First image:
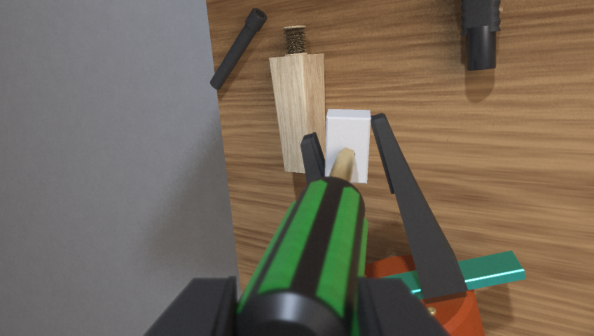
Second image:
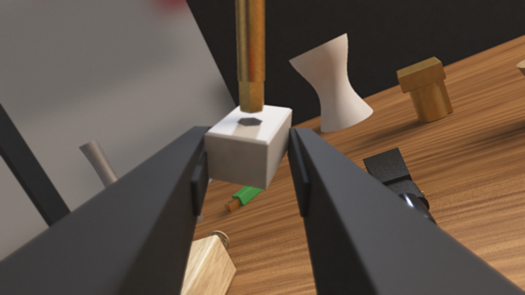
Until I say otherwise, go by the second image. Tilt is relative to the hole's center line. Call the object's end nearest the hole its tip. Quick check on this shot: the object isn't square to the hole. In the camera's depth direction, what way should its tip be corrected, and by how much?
Away from the camera, 4°

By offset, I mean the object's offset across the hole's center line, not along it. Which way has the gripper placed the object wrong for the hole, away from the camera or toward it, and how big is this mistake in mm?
Away from the camera, 1.7 mm.

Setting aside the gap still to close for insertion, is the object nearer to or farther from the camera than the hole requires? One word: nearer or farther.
farther

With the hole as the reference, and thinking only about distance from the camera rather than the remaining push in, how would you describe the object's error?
Further from the camera than the target

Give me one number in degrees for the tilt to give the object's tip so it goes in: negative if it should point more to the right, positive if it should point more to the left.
+2°

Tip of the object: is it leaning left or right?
Right.

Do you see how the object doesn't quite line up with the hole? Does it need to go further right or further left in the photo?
It needs to go further left.
